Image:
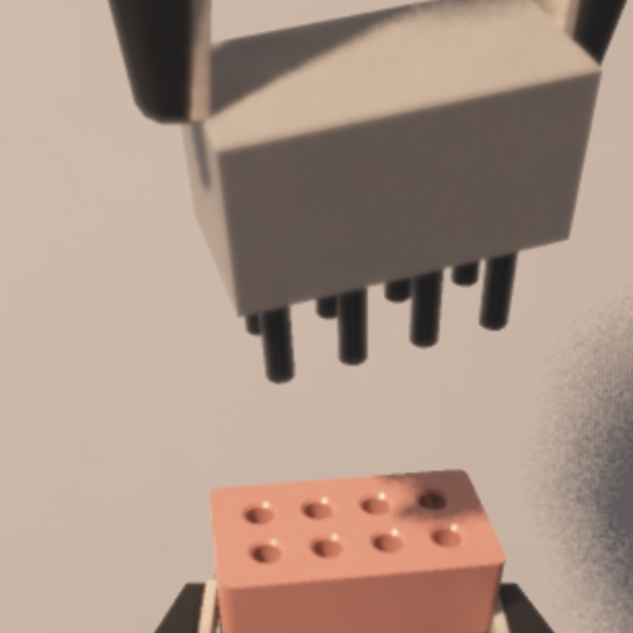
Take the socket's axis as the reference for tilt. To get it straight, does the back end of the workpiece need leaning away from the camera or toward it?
Away from the camera
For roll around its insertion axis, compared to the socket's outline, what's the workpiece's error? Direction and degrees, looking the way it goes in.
Counterclockwise 8°
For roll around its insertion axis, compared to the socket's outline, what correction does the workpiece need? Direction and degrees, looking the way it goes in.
Clockwise 8°
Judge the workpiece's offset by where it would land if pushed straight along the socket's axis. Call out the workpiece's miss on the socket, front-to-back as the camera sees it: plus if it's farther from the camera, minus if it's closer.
-3.6 mm
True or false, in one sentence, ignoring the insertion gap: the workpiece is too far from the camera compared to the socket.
False, it is not too far from the camera.
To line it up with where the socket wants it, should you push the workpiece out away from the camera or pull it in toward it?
Push out
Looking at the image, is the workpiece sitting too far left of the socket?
No
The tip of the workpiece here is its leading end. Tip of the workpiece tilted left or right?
Right
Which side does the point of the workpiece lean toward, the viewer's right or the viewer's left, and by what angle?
The viewer's right, 3°
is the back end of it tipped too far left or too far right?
left
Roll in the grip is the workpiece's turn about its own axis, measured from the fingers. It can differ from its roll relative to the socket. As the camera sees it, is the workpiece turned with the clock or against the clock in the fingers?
with
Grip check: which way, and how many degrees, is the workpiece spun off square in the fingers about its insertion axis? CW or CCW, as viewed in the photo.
CW 8°
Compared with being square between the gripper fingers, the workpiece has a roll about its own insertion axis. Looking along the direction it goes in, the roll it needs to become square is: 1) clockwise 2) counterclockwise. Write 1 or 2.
2
